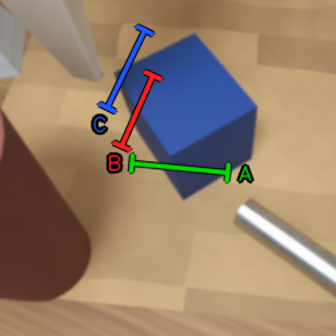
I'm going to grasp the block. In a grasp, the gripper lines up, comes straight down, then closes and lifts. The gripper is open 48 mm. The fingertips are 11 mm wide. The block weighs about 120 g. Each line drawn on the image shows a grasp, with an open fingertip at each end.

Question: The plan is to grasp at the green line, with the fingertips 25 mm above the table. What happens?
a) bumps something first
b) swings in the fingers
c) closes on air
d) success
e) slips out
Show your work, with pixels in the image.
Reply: Open fingertips: (131, 163) and (227, 172)
Way in: clear.
The fingers overlap it by 27 mm from their tips.
They meet a corner or a slope.
That's too steep for friction to hold.
Answer: e
